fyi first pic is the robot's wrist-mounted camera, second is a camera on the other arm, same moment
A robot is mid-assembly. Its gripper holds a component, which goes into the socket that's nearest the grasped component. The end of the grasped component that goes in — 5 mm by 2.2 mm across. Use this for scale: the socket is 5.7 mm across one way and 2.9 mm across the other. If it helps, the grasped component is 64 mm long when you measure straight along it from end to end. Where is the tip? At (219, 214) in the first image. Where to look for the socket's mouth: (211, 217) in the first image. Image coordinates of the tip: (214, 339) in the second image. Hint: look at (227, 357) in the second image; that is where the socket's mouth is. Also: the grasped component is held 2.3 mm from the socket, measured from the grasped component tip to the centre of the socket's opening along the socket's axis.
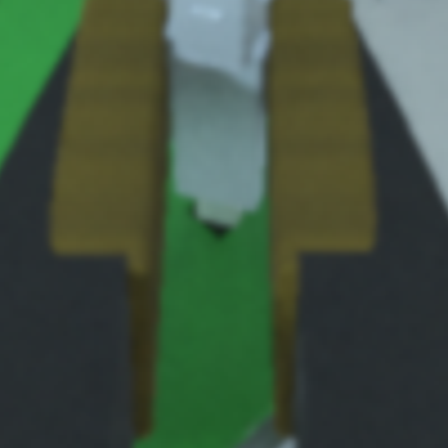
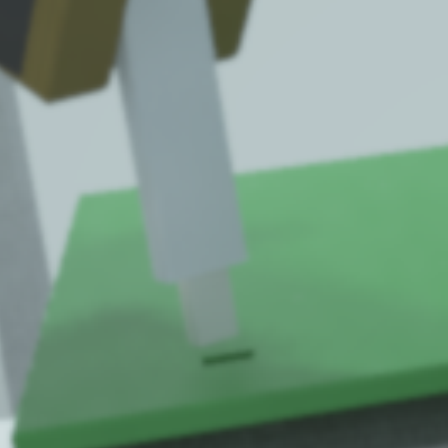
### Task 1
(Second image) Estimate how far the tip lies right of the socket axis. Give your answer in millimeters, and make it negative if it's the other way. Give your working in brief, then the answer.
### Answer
Tip at (214, 339), socket at (227, 357)
Gap along the axis ≈ 2.3 mm
Pushed straight in, it lands at (217, 360)
Its miss has a component of 10.2 px left
Scale that way ≈ 9.45 px/mm
Offset = 10.2 / 9.45 = 1.1 mm
Answer: -1.1
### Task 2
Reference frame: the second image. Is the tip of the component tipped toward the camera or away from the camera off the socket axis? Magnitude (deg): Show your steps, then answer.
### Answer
If it were straight, the component would be seen about 74° from end-on
It's seen about 74° from end-on
Its rear end leans 74 - 74 = 0°
Answer: 0°
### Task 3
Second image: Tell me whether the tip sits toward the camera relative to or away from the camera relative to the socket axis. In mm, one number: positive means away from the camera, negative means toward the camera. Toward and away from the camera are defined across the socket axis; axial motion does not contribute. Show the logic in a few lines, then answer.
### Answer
The second image: tip at (214, 339), socket at (227, 357)
The first image: tip at (219, 214), socket at (211, 217)
Let g be the gap along the axis, d the offset away from the second image's camera, and s the offset to the right in the second image
s ≈ -1.1 mm
In the second image it looks 2.2 mm out along the axis: 0.96 g + 0.28 d = 2.2
In the first image it looks 0.4 mm out along the axis: 0.38 g - 0.64 d + 0.67 s = 0.4
Solving: g = 2.4 mm, d = -0.4 mm
Answer: -0.4
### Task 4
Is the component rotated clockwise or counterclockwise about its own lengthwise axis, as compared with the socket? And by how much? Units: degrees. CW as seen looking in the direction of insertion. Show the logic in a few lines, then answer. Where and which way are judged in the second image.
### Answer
Across its tip, its midline runs from (194, 345) to (233, 333)
Matched to the socket, that would run from (190, 343) to (237, 335)
So it's rolled about 31° counterclockwise
Answer: Counterclockwise, 31°
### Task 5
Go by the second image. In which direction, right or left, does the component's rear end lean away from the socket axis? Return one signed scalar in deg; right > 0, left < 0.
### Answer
0
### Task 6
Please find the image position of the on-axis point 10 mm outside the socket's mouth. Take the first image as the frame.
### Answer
(210, 184)
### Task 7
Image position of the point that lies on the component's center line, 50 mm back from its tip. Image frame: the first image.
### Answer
(217, 16)
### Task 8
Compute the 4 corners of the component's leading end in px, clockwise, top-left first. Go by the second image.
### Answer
(188, 344), (228, 331), (239, 334), (199, 347)
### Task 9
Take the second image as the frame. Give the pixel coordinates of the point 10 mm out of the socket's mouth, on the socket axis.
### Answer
(212, 268)
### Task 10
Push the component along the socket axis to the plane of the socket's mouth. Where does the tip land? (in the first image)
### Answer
(219, 221)
